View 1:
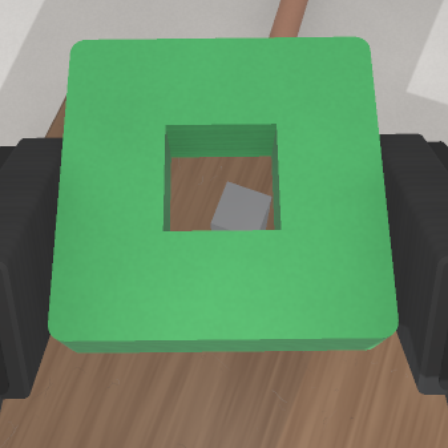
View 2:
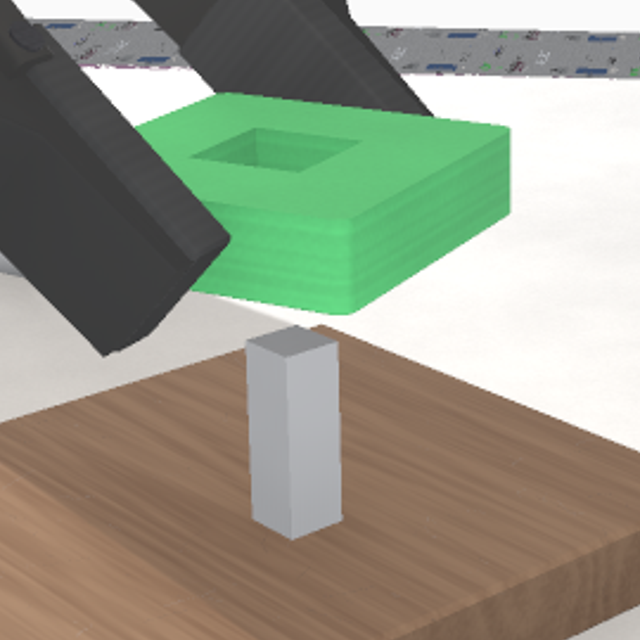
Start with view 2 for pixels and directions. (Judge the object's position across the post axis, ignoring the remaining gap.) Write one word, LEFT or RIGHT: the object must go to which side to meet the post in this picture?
RIGHT
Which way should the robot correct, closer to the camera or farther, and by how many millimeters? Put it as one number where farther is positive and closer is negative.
-4.9 mm
